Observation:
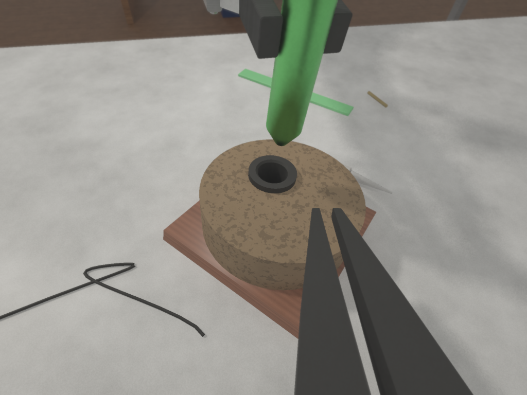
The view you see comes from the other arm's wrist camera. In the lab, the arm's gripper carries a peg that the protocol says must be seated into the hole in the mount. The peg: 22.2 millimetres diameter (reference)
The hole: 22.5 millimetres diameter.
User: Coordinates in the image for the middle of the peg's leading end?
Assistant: (281, 141)
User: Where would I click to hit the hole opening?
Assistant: (272, 171)
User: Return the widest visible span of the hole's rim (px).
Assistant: 31 px
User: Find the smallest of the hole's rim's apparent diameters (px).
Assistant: 21 px
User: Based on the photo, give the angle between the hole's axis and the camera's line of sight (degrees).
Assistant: 48 deg
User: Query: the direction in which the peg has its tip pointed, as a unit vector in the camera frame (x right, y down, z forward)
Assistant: [-0.09, 0.54, 0.84]
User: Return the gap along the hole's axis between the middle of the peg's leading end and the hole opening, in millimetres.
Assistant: 31 mm
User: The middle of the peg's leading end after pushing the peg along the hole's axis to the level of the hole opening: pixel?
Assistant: (275, 175)
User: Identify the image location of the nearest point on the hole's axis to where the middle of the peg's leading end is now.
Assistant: (278, 136)
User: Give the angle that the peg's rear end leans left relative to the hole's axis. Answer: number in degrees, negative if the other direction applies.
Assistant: -1
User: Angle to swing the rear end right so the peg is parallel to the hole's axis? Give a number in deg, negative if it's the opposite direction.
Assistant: -1
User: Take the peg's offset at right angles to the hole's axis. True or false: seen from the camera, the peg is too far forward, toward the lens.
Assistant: True
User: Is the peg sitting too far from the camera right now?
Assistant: No
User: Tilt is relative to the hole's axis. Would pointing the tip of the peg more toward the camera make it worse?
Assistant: No
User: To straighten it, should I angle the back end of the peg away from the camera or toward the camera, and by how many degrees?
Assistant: Away from the camera, 10 degrees
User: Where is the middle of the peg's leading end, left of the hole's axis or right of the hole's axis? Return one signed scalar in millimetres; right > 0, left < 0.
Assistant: 2
